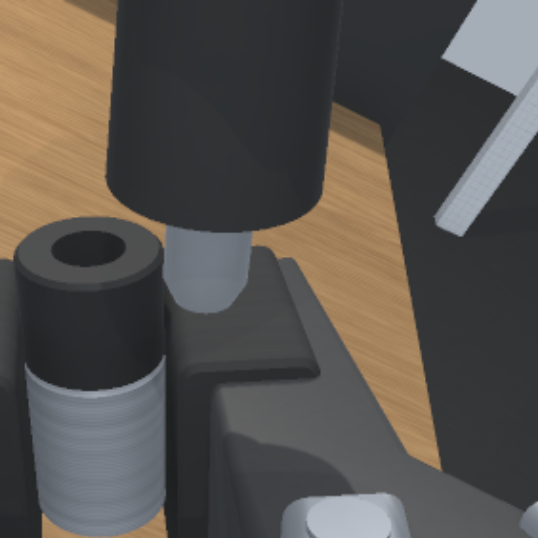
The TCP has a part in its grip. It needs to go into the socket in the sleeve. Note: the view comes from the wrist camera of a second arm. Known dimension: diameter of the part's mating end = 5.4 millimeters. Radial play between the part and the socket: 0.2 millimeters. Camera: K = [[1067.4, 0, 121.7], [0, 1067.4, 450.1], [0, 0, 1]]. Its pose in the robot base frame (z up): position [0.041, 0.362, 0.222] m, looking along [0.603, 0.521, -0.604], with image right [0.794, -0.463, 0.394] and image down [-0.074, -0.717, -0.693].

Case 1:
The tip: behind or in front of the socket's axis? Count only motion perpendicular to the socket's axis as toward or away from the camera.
in front

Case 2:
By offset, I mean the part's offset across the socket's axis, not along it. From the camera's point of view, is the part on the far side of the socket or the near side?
The near side

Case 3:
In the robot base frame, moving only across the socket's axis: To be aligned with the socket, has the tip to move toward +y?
yes

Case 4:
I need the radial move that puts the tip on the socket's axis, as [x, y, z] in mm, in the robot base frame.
[0.9, 15.5, -3.9]

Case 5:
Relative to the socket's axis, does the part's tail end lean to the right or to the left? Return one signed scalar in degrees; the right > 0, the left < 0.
+3

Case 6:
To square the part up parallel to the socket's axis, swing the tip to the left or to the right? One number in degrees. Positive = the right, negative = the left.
+3

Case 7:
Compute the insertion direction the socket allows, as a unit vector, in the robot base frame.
[0.34, -0.25, -0.91]

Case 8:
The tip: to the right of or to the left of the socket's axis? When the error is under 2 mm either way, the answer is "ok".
right

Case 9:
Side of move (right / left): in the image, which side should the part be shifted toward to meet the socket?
Left

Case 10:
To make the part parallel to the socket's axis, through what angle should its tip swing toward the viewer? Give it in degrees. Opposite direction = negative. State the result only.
+2

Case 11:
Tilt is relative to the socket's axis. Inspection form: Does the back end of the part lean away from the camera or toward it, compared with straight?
The back end leans 2° toward the camera.

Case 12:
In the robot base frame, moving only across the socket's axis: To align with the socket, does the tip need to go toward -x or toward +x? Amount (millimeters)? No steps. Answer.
0.9 mm +x

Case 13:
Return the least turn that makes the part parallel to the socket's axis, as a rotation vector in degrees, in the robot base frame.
[-3, -2, -1]
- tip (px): x=203, y=296
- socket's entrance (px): x=88, y=248
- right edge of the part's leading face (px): x=232, y=297
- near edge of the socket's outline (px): x=87, y=266
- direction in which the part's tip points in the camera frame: [-0.03, 0.75, 0.66]
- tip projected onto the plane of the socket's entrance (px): x=202, y=343
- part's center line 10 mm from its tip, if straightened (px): x=206, y=149
